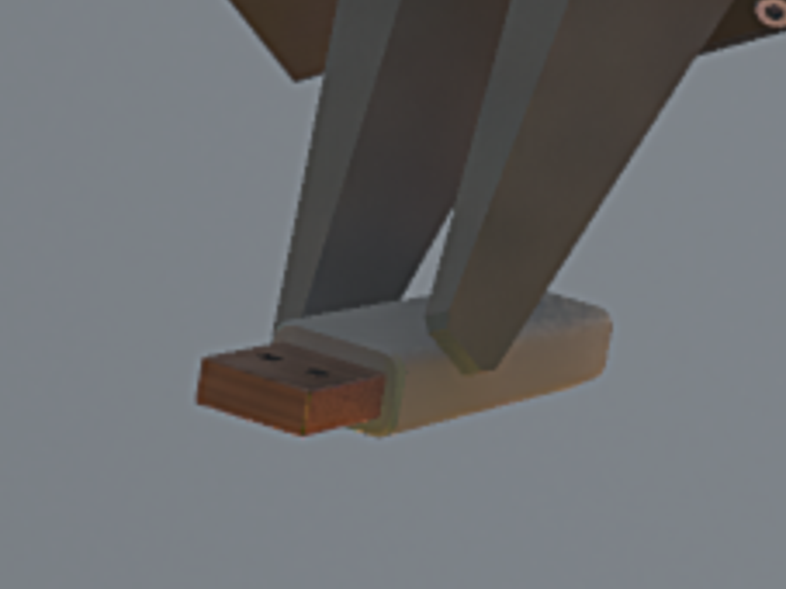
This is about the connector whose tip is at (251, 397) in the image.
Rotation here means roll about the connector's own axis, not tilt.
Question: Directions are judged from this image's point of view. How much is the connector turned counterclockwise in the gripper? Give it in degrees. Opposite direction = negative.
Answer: -27
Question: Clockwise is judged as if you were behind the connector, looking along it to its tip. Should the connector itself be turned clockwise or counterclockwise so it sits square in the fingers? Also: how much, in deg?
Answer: 27 degrees clockwise
